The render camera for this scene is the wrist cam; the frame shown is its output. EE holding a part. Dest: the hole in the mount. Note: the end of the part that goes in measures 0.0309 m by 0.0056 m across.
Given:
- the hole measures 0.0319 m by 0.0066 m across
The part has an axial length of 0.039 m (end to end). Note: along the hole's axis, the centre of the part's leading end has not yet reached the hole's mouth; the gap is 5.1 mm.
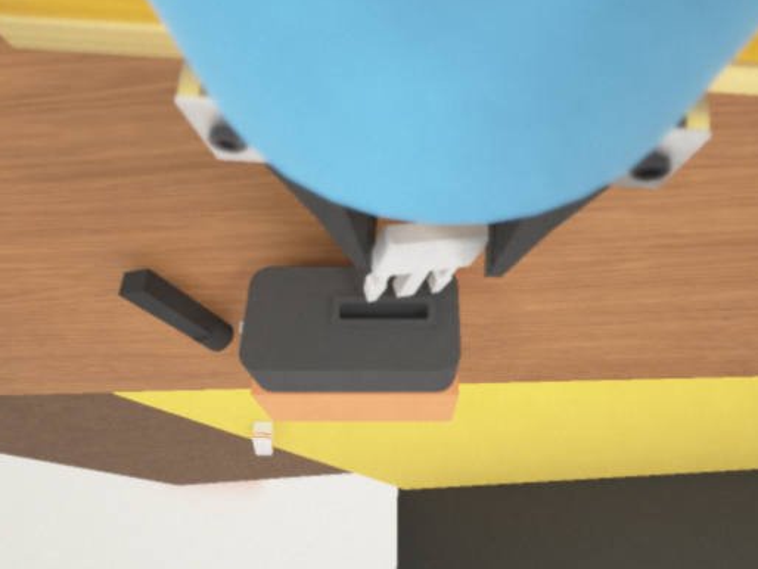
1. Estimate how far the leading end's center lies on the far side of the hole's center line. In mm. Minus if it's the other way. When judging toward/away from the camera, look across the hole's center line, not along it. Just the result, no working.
5.6
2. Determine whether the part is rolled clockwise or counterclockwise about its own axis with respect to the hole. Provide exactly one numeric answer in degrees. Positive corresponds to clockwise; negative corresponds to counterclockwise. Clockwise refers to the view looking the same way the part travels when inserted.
-17
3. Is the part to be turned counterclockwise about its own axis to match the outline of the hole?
No
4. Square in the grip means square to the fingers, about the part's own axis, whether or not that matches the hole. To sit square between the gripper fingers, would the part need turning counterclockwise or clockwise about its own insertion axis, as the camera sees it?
Clockwise
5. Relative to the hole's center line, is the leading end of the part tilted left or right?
Left
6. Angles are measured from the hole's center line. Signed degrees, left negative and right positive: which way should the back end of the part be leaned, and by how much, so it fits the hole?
-17°
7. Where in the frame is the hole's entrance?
x=383, y=310
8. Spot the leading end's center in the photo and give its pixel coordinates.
x=402, y=289
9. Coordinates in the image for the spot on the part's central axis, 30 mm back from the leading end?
x=430, y=245
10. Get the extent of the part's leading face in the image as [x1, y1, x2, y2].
[363, 278, 439, 301]
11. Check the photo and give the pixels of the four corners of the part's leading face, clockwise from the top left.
x=363, y=287, x=434, y=278, x=439, y=291, x=367, y=301
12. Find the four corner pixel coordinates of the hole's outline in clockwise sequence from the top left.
x=339, y=302, x=428, y=302, x=428, y=319, x=338, y=319
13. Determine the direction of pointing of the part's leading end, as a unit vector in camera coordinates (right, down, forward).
[-0.31, 0.43, 0.85]
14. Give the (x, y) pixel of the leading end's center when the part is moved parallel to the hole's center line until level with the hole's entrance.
x=402, y=296
